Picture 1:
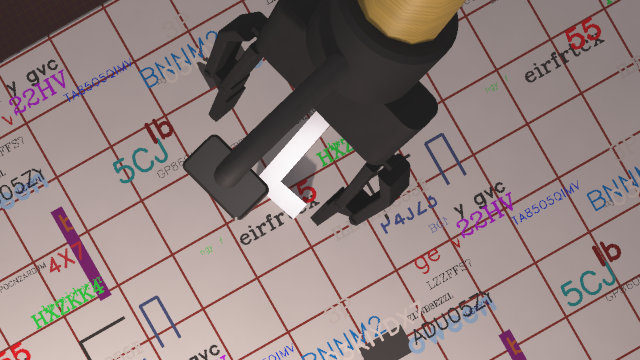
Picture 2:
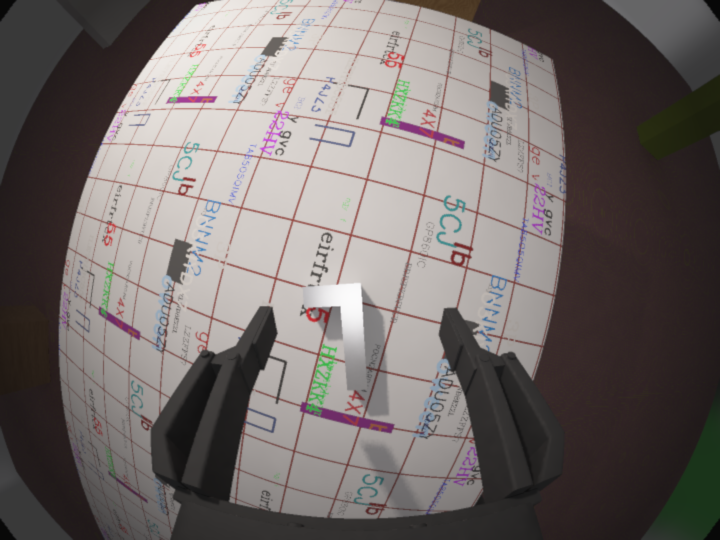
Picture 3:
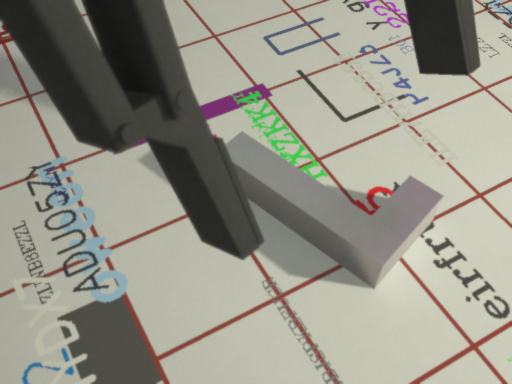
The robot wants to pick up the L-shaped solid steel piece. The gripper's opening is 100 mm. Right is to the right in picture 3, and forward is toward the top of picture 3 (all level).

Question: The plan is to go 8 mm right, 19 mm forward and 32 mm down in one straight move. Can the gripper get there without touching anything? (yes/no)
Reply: yes
